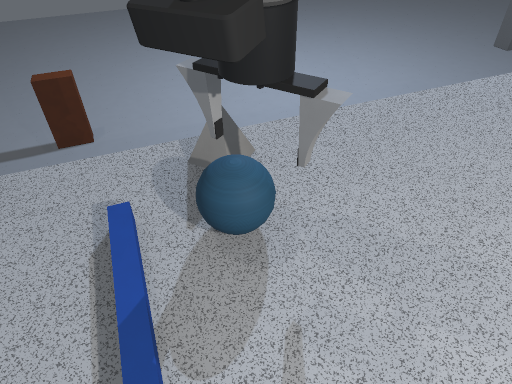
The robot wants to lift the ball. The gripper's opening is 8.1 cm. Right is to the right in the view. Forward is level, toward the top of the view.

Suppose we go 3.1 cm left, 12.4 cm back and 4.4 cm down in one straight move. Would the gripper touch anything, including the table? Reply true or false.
true
